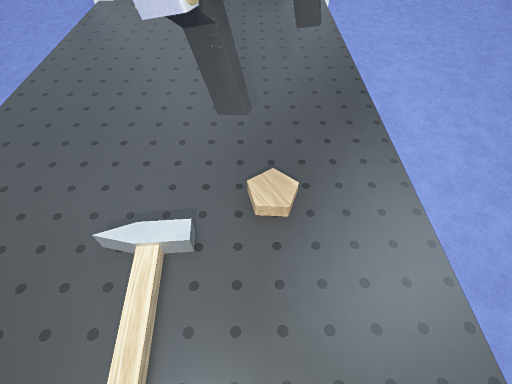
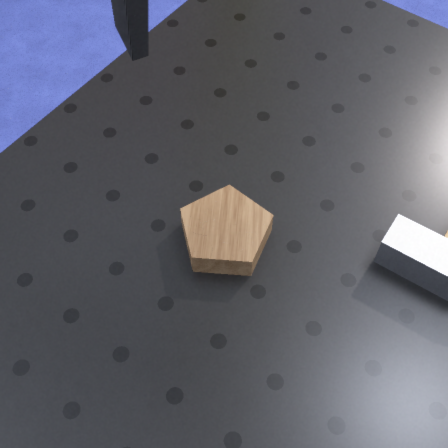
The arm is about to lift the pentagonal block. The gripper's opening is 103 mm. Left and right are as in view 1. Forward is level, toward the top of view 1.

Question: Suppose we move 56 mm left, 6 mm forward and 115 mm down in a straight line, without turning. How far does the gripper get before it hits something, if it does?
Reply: All the way
